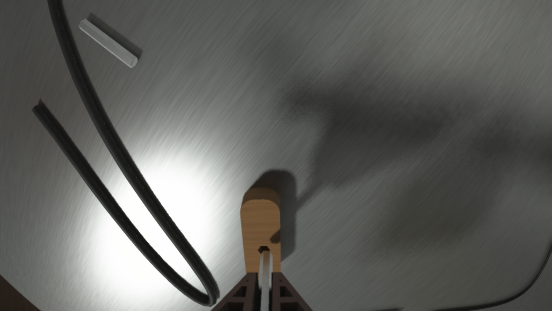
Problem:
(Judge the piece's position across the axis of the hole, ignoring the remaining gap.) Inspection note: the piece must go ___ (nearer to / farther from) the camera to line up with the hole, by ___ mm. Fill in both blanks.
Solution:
Farther from, 2 mm
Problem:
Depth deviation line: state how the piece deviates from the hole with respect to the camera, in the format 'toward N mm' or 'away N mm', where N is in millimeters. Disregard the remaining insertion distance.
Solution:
toward 2 mm
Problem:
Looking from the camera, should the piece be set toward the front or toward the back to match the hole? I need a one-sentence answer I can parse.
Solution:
It should be set toward the back.
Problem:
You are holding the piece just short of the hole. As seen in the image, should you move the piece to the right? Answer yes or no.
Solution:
No
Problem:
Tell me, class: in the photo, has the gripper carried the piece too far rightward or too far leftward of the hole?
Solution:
It has carried it too far rightward.
